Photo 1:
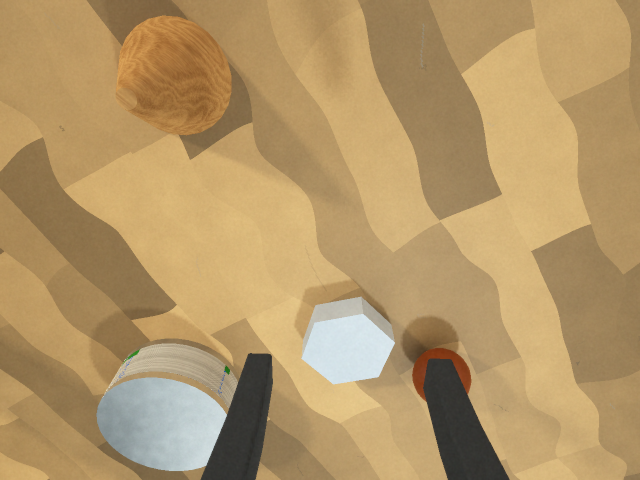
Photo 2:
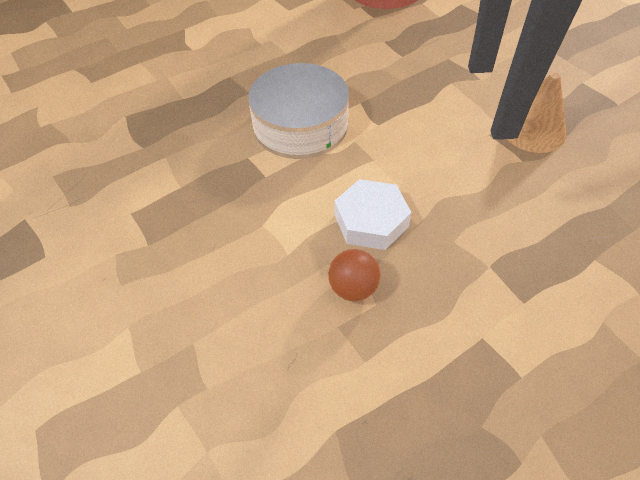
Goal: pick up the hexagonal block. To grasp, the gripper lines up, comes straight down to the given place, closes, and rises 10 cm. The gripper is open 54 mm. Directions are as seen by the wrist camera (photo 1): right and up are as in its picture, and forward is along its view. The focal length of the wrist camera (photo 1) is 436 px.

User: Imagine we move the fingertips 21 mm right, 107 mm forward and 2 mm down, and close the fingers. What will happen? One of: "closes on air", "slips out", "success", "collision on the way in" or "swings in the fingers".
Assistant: collision on the way in
